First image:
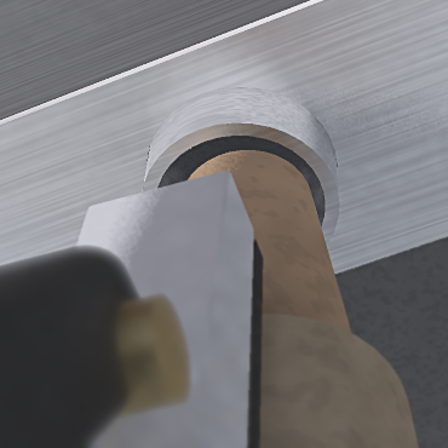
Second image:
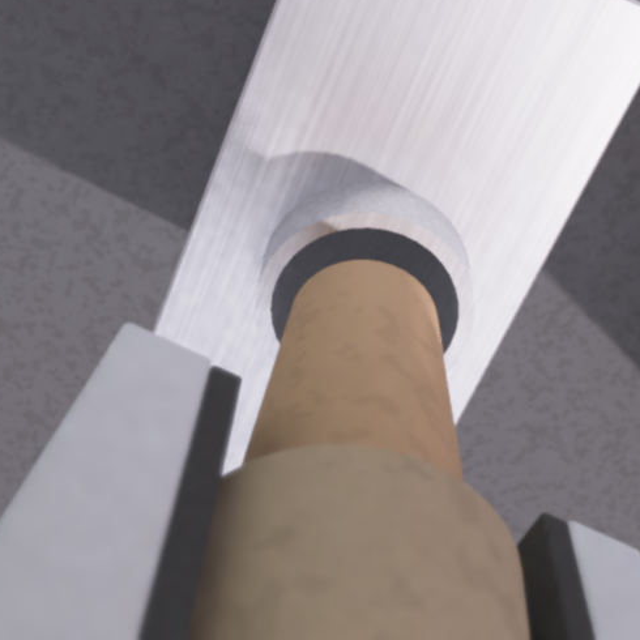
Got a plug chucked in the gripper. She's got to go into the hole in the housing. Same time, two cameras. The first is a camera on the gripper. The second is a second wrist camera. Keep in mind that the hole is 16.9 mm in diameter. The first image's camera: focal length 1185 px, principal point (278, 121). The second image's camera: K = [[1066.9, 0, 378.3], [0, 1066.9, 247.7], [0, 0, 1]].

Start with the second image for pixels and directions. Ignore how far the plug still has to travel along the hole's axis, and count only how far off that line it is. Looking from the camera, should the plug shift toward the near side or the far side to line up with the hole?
Near side
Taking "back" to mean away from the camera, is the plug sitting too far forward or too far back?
too far back
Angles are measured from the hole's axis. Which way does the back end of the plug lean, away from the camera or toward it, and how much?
Away from the camera, 4 degrees.
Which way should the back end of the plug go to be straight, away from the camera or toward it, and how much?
Toward the camera, 4 degrees.
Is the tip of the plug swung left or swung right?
It's swung right.
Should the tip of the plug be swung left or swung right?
It should be swung left.
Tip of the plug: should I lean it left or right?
Left.
